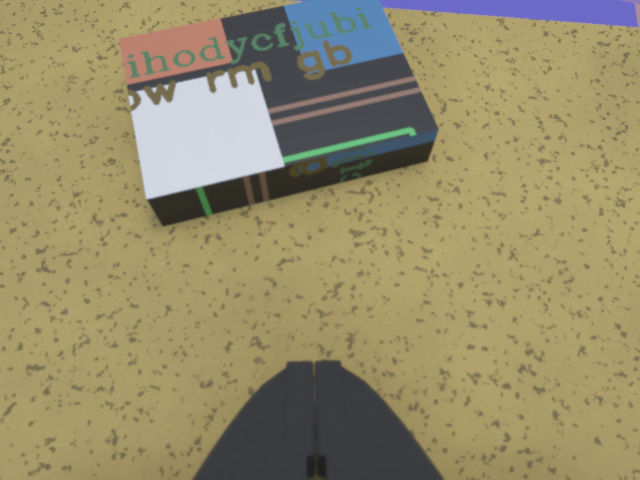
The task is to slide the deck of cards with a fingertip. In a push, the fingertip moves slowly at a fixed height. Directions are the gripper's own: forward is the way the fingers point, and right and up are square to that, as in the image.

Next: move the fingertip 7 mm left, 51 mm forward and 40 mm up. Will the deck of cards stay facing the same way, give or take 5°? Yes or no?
Yes

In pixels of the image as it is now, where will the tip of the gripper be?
(284, 149)

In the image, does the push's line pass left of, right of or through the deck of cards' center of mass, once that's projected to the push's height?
Through it
